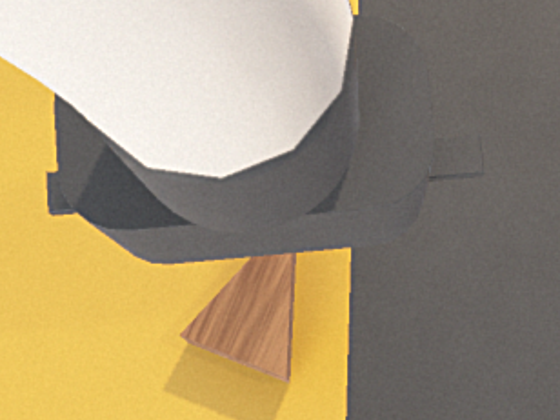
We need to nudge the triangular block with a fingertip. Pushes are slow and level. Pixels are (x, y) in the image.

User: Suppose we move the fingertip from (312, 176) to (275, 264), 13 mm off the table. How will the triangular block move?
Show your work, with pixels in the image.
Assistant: In the image, it goes mostly down.
The center of mass is at (256, 311).
The push's line passes through the center of mass.
Pushing down, through the center of mass, slides it with almost no turn.
Answer: It slides along with almost no turn.
